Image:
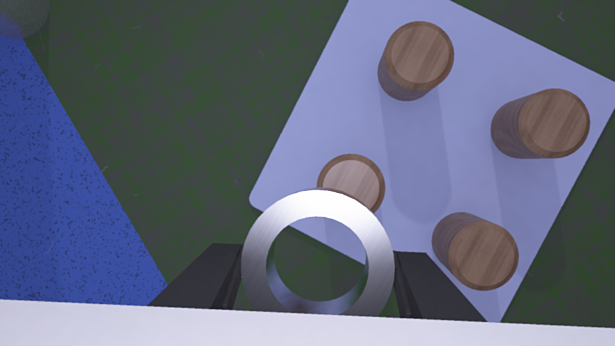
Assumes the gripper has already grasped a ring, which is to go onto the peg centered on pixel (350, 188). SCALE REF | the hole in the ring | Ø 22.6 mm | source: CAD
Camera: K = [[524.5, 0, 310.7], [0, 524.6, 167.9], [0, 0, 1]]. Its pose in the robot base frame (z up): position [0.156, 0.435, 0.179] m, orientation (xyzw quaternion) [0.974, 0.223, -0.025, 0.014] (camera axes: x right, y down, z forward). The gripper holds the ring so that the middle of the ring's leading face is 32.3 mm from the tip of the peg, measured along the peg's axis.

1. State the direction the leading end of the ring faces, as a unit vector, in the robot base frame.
[0.00, 0.00, -1.00]

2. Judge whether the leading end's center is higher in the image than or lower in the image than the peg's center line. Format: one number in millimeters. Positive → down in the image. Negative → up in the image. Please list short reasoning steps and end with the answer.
Leading end at (319, 255), peg at (350, 188)
Gap along the axis ≈ 32.3 mm
Pushed straight on, it lands at (323, 236)
Its miss has a component of 48.4 px down in the image
Scale that way ≈ 3.27 px/mm
Offset = 48.4 / 3.27 = 14.8 mm
Final answer: 14.8

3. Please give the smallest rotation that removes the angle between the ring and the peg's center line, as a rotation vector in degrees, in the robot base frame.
[0, 0, 0]

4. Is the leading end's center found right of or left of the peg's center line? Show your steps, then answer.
Leading end at (319, 255), peg at (350, 188)
Gap along the axis ≈ 32.3 mm
Pushed straight on, it lands at (323, 236)
Its miss has a component of 27.2 px left
Scale that way ≈ 3.27 px/mm
Offset = 27.2 / 3.27 = 8.3 mm
Final answer: Left

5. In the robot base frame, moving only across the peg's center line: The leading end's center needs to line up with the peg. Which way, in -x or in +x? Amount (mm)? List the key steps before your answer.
Move right ≈ 8.3 mm, along [0.90, 0.43, 0.00]
Move down in the image ≈ -14.8 mm, along [0.43, -0.90, 0.00]
x: 8.3 × 0.9 + -14.8 × 0.43 = 1.1 mm
Final answer: +x, 1.1 mm

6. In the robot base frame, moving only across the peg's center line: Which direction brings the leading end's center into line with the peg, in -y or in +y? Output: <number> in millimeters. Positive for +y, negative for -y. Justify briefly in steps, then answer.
Move right ≈ 8.3 mm, along [0.90, 0.43, 0.00]
Move down in the image ≈ -14.8 mm, along [0.43, -0.90, 0.00]
y: 8.3 × 0.43 + -14.8 × -0.9 = 16.9 mm
Final answer: 16.9
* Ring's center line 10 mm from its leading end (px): (317, 263)
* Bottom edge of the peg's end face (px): (350, 216)
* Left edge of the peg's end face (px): (322, 188)
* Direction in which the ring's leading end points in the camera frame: [0.05, -0.02, 1.00]
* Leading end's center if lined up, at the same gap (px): (353, 195)
